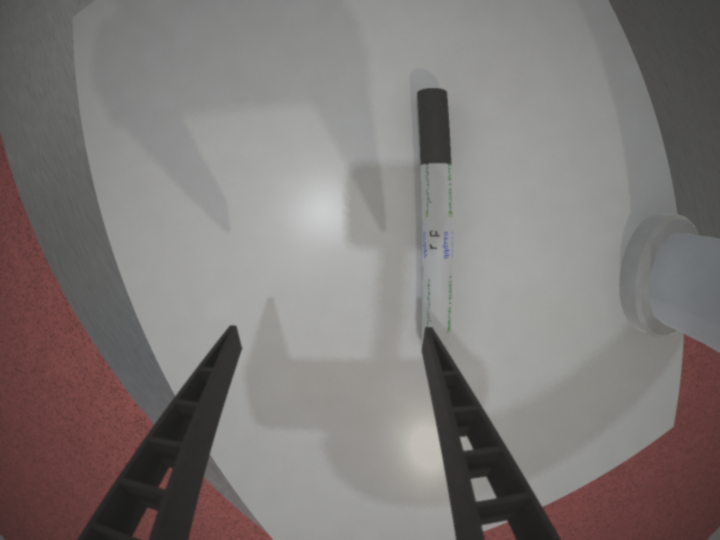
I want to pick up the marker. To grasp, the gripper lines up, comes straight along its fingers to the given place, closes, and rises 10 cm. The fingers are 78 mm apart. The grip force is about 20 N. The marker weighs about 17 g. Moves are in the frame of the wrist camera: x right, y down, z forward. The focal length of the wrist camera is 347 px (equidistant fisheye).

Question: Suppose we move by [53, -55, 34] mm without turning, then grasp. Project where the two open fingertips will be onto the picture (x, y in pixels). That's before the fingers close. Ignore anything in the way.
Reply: [362, 218] and [505, 222]

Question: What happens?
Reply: It's held firmly, and lifts cleanly.
